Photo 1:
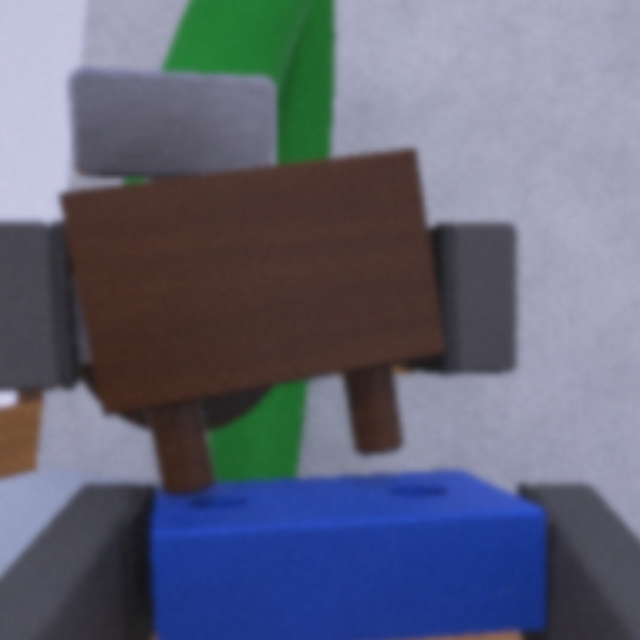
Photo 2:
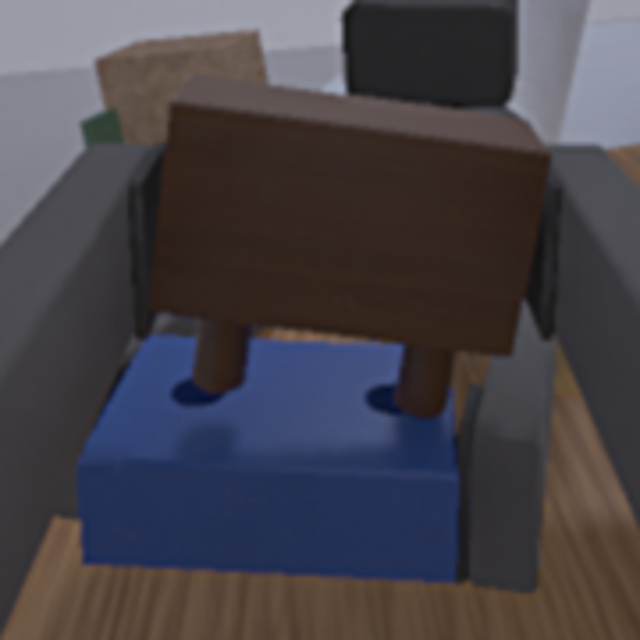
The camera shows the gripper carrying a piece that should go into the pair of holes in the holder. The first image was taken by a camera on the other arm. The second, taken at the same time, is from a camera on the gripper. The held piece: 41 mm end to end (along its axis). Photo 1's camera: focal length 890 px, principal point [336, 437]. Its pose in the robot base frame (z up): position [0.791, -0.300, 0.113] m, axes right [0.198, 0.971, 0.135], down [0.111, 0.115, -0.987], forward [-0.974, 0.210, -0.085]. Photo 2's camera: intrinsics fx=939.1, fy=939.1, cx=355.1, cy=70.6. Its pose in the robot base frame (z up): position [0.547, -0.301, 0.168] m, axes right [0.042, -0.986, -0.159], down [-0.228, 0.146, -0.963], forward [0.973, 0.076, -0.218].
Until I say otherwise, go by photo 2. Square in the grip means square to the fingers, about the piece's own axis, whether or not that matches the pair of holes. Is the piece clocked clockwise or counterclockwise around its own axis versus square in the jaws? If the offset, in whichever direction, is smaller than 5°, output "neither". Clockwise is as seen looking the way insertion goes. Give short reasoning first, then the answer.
Across its leading end, its midline runs from [192, 377] to [445, 408]
Square in the fingers, that would run from [192, 377] to [445, 408]
So it's rolled about 0°
Answer: neither
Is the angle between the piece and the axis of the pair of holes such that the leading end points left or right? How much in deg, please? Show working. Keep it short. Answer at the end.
Leading end at [319, 393]
30 mm back along its center line: [349, 192]
If it were straight, that would be at [318, 190]
The difference has a component of 31.1 px right
At about 7.51 px/mm, that's 31.1 / 7.51 = 4.1 mm
Its tail end leans asin(4.1 / 30) = 8° that way, so its leading end points left
Answer: 8° left
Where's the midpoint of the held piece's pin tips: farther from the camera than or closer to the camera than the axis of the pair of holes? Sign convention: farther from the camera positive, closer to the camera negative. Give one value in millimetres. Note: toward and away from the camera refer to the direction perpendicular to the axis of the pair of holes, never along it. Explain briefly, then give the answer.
Photo 2: leading end at [319, 393], pair of holes at [295, 394]
Photo 1: leading end at [287, 469], pair of holes at [320, 496]
Let g be the gap along the axis, d the offset away from photo 2's camera, and s the offset to the right in photo 2
s ≈ 3.4 mm
In photo 2 it looks 0.1 mm out along the axis: 0.85 g + 0.52 d - 0.01 s = 0.1
In photo 1 it looks 4.0 mm out along the axis: 0.98 g - 0.18 d - 0.05 s = 4.0
Solving: g = 3.3 mm, d = -5.2 mm
Answer: -5.2
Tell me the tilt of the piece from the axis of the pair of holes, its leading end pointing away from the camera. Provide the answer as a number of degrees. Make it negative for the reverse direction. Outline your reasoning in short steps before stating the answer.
If it were straight, the piece would be seen about 58° from end-on
It's seen about 58° from end-on
Its tail end leans 58 - 58 = 0°
Answer: 0
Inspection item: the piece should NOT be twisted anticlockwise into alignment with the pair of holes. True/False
True
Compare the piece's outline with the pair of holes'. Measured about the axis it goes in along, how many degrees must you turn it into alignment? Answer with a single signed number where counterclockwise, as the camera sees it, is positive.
-4 degrees
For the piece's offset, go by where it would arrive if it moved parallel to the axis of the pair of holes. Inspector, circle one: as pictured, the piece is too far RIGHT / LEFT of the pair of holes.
Right
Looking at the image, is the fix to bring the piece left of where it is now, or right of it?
The fix is to bring it left.
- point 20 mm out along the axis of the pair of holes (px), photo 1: [316, 354]
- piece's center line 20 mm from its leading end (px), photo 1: [263, 332]
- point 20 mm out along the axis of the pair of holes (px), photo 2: [294, 267]
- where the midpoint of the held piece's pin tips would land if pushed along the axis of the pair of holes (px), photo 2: [319, 414]
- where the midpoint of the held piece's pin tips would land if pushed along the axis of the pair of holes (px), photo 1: [287, 492]
